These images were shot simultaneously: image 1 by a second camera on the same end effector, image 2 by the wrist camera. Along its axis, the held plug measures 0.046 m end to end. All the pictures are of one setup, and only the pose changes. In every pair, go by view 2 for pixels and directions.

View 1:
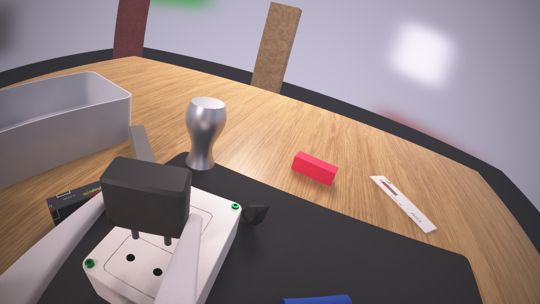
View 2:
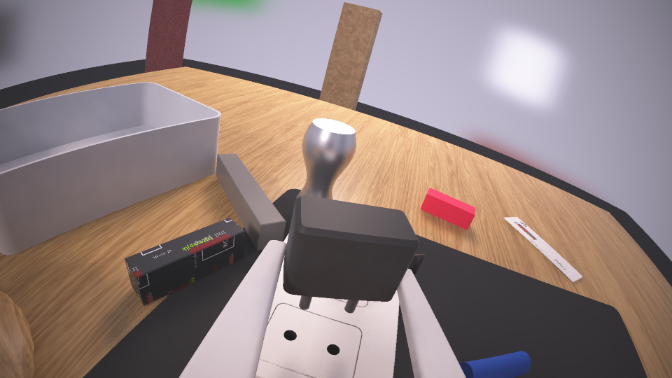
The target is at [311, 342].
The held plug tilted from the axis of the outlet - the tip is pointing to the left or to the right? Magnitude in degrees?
0°
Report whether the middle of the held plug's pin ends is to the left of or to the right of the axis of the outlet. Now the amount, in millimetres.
right, 1.2 mm
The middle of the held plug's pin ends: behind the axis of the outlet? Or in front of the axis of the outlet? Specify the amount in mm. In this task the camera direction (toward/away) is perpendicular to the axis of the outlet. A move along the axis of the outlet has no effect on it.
behind, 9.6 mm
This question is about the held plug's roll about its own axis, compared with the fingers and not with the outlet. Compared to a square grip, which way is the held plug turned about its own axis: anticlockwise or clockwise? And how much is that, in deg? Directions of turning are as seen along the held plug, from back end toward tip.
anticlockwise, 8°
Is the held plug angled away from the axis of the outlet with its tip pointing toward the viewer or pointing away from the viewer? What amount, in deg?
0°
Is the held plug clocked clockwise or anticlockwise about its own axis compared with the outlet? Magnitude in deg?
anticlockwise, 18°
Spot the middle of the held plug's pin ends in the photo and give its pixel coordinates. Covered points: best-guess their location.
[326, 308]

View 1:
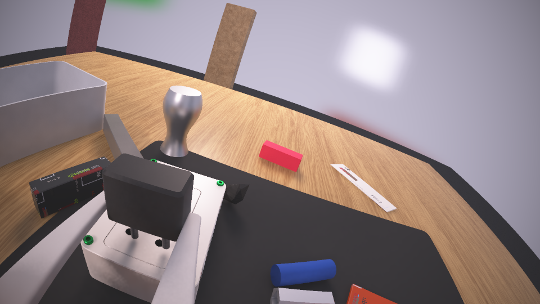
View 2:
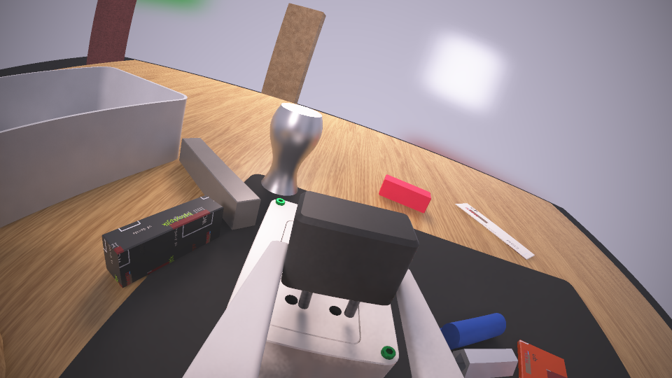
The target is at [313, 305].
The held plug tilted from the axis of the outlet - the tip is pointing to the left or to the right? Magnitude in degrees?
right, 4°
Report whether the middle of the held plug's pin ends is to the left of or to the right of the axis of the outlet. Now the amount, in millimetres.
right, 5.6 mm
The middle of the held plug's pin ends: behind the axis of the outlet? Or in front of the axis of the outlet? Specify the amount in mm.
in front, 2.1 mm
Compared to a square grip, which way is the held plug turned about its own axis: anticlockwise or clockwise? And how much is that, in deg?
0°
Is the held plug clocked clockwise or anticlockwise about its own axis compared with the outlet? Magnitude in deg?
0°
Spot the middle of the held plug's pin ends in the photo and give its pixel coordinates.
[326, 310]

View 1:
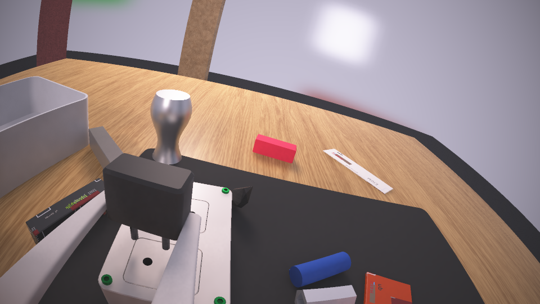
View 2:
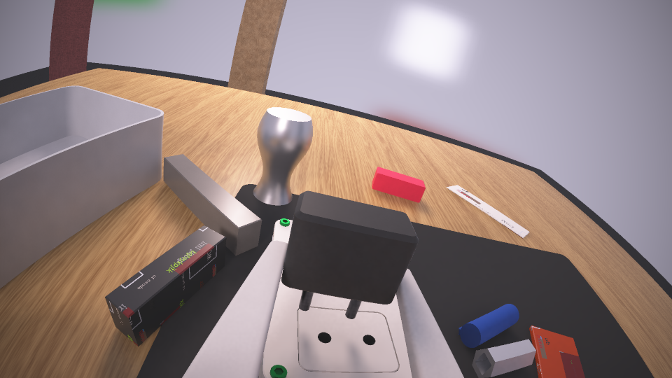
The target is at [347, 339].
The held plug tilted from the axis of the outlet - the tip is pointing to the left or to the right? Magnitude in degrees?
right, 2°
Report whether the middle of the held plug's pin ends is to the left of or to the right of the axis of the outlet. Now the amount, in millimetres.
left, 11.8 mm
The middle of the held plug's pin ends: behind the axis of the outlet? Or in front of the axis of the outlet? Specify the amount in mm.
behind, 3.3 mm
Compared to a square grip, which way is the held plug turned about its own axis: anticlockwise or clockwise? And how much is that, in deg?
0°
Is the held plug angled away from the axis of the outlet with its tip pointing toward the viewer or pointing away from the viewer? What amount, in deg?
toward, 4°
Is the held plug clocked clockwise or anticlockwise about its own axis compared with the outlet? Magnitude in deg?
clockwise, 7°
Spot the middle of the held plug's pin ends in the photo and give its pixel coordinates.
[327, 312]

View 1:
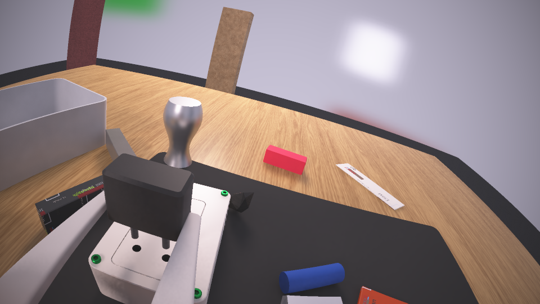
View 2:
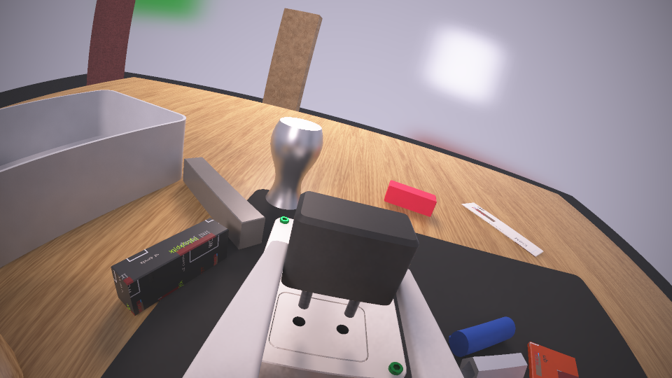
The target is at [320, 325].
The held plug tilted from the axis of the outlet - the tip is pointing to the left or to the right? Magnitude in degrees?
0°
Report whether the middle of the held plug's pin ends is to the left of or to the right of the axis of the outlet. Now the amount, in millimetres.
0.0 mm
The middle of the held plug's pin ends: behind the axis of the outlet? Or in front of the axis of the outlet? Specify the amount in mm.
0.0 mm
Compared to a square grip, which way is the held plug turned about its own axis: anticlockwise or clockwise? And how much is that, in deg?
0°
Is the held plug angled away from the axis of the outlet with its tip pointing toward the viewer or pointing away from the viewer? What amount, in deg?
0°
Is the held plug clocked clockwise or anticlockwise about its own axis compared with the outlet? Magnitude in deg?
0°
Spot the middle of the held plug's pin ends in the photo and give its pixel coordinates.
[326, 310]

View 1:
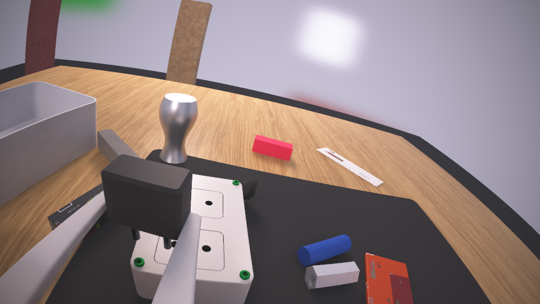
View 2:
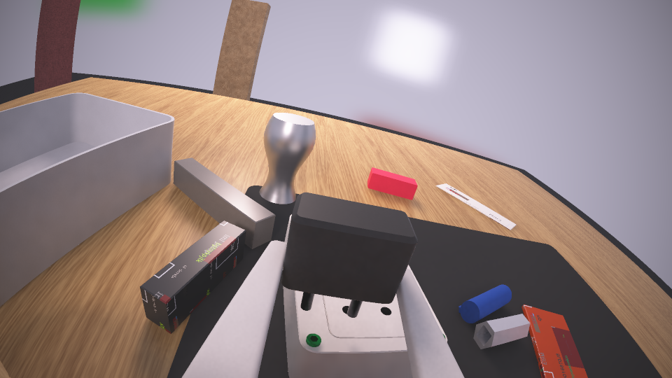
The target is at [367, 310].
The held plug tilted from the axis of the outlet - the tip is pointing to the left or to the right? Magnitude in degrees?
right, 3°
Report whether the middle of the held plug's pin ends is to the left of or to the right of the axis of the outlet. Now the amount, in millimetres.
left, 15.3 mm
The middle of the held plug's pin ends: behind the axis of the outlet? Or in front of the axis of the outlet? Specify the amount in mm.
in front, 17.8 mm
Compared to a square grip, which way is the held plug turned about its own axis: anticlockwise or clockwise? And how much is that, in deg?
0°
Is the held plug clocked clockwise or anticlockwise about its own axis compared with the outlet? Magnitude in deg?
clockwise, 10°
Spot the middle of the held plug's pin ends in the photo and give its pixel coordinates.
[329, 311]

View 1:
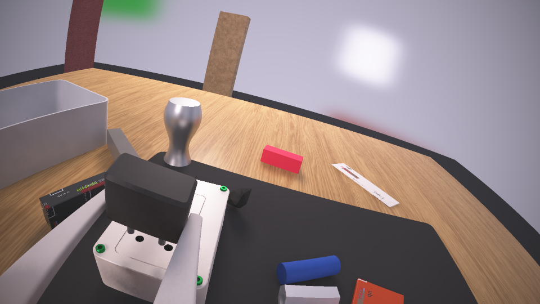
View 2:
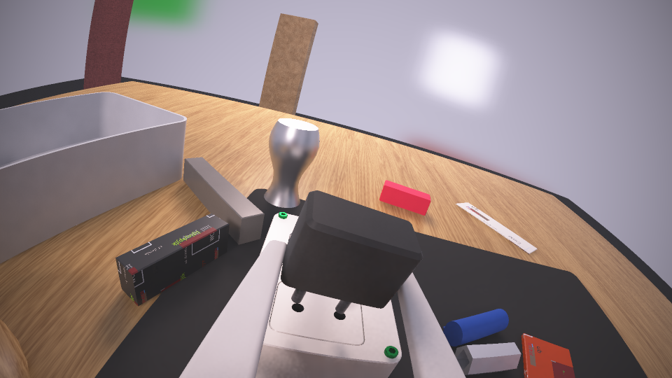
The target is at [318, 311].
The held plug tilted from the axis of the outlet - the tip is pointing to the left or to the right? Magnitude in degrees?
left, 9°
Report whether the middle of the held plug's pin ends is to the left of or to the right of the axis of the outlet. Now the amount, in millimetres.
left, 1.2 mm
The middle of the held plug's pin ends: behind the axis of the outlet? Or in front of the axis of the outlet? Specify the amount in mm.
in front, 6.1 mm
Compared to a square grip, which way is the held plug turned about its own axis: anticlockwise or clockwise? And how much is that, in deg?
anticlockwise, 3°
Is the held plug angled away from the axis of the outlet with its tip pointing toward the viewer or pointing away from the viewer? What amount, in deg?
away, 5°
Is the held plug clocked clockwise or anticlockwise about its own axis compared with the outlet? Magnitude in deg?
anticlockwise, 3°
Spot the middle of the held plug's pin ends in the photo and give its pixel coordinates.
[318, 305]
